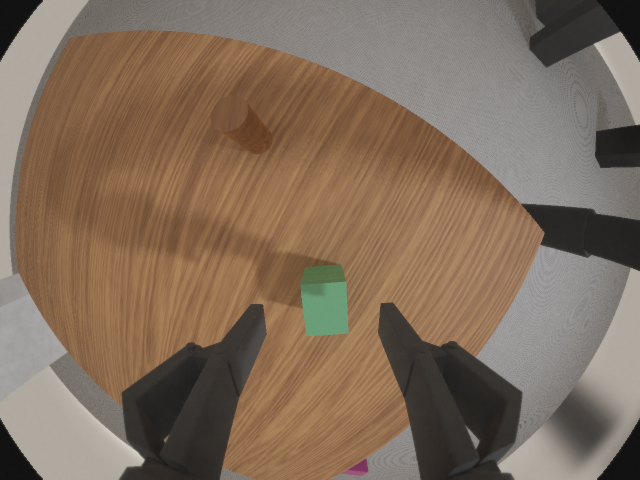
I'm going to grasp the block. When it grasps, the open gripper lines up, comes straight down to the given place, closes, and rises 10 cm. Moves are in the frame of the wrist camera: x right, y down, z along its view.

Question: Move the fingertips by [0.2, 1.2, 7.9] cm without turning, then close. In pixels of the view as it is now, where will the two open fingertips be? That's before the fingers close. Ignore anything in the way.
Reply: [285, 304] and [360, 303]

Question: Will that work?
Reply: Yes.

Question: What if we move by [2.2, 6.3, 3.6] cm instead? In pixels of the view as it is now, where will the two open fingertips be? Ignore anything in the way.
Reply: [304, 372] and [388, 369]

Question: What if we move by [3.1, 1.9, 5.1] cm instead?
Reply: [314, 321] and [396, 318]
